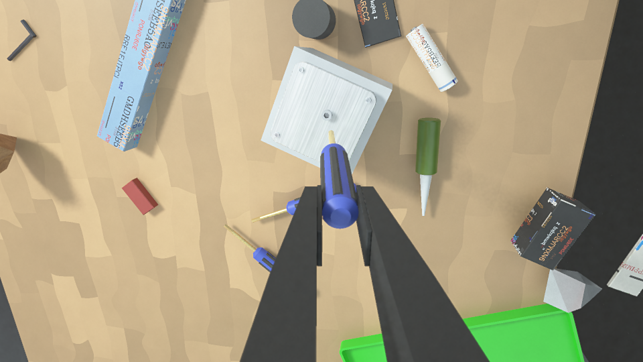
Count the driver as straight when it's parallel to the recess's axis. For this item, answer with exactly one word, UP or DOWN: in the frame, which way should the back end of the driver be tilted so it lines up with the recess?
UP
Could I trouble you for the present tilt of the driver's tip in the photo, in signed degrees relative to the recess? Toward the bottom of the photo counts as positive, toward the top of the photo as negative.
-5°
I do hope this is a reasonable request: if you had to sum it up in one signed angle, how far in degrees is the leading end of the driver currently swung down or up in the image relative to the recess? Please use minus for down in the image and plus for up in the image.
+5°
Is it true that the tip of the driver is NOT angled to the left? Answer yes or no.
no
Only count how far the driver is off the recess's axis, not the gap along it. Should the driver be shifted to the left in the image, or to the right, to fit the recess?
It should be shifted to the left.
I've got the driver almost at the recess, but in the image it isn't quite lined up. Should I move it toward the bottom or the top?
top
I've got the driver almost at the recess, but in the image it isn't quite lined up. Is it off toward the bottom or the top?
bottom
